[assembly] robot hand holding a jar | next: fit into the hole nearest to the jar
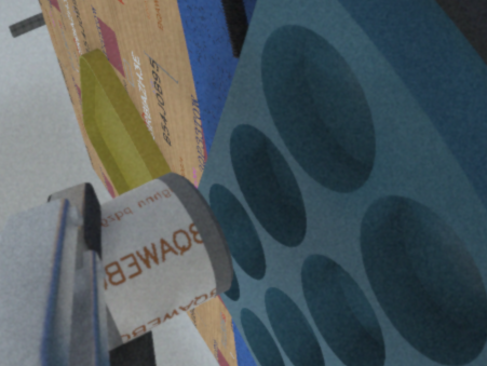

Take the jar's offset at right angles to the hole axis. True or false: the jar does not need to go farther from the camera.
False

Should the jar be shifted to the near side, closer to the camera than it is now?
No

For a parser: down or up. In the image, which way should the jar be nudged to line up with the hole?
up

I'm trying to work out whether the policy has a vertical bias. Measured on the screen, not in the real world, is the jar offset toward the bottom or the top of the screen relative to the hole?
Bottom

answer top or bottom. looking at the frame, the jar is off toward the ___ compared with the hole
bottom
